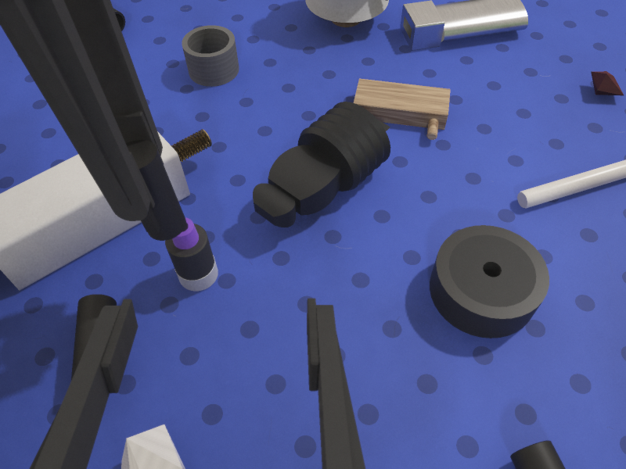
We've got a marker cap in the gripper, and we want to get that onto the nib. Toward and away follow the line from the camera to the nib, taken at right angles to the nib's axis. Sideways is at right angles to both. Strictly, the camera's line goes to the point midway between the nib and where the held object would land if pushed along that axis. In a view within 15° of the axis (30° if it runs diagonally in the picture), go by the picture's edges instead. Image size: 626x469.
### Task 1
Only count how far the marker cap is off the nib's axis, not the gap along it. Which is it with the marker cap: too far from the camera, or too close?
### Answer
Too close to the camera, 2.4 mm.

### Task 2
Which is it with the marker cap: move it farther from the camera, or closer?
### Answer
Move it farther from the camera, 2.4 mm.

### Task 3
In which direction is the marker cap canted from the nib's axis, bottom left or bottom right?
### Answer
right

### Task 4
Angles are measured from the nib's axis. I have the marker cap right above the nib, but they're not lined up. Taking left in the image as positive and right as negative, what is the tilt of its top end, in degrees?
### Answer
2°

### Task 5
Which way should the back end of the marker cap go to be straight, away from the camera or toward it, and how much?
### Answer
Toward the camera, 5 degrees.

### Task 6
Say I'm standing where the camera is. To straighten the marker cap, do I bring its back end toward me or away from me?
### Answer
Toward

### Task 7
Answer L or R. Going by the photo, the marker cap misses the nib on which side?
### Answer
L

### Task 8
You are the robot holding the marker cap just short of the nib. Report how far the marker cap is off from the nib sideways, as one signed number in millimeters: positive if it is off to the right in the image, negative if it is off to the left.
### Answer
-5.2 mm

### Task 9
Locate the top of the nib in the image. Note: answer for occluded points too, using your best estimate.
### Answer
(178, 218)

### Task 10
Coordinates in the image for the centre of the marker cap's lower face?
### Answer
(166, 225)

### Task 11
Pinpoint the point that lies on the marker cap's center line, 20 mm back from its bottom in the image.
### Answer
(150, 189)

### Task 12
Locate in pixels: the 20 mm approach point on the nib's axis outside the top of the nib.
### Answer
(166, 184)

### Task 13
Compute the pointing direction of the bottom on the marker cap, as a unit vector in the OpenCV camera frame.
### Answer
[0.09, 0.62, 0.78]

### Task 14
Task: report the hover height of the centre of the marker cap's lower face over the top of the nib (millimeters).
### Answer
0.8

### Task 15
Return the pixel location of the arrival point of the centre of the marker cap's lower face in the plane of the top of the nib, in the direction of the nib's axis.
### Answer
(167, 227)
